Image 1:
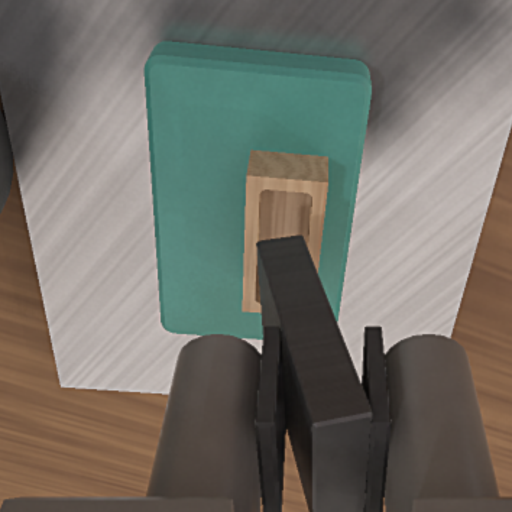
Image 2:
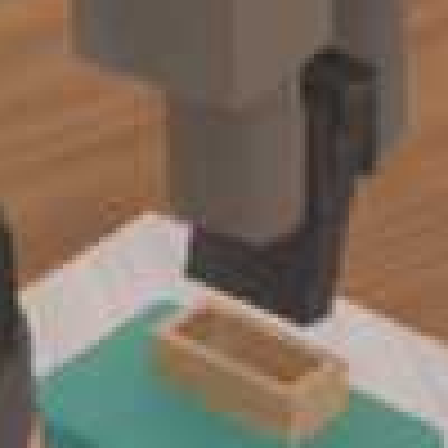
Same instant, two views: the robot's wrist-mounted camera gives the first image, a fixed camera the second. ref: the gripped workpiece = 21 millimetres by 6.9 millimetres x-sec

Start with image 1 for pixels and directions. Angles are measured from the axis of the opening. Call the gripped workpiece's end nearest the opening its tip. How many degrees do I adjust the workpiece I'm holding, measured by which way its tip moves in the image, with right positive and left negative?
14°

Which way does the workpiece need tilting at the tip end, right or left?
Right

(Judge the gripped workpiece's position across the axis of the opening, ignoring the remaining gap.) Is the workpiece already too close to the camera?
No

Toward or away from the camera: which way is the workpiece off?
Away from the camera

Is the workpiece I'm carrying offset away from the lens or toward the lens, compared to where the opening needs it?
It's offset away from the lens.

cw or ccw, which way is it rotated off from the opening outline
ccw

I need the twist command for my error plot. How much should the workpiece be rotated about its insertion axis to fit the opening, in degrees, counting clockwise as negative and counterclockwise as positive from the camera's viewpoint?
-6°

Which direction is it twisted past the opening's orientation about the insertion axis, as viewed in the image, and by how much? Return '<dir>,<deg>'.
counterclockwise,6
